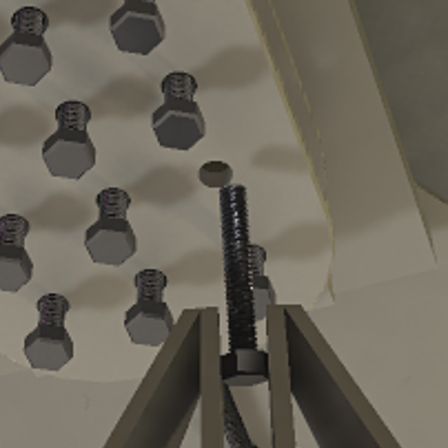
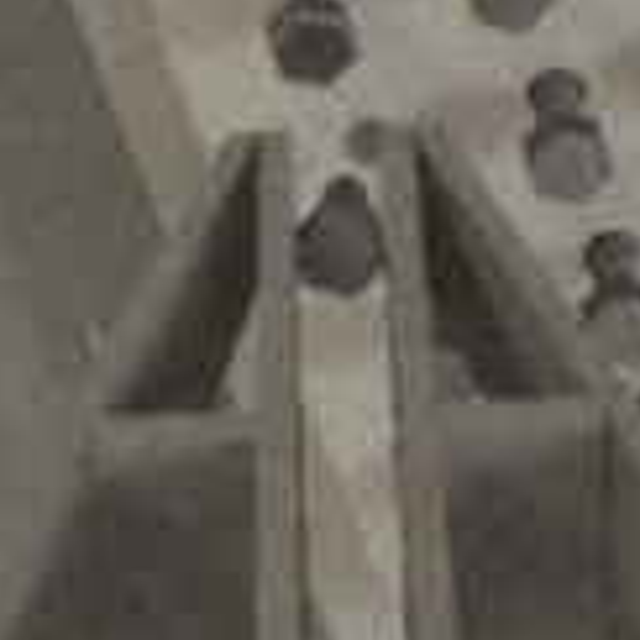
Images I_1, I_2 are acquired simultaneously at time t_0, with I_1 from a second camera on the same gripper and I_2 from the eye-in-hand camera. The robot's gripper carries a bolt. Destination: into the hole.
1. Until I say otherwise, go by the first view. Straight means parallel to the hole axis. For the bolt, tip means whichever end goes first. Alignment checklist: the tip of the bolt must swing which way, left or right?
right

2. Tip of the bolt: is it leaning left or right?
Left.

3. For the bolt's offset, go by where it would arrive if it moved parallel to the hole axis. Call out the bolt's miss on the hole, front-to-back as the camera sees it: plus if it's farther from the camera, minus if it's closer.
-1 mm

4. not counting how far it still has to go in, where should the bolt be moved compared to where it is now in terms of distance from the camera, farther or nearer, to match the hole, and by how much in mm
farther, 1 mm
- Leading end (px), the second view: [345, 198]
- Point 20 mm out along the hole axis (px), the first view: [219, 309]
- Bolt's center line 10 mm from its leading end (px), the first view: [238, 281]
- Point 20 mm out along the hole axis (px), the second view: [386, 367]
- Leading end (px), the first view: [232, 188]
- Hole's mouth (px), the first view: [215, 174]
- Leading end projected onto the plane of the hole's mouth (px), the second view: [343, 160]

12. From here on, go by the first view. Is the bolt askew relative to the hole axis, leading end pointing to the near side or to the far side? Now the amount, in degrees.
29.0° to the near side

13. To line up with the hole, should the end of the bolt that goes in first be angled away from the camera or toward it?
away
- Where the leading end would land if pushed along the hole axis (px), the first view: [231, 166]
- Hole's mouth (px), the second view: [372, 145]

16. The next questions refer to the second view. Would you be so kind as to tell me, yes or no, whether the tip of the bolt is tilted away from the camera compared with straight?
Yes

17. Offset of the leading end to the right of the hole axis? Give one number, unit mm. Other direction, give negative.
-2
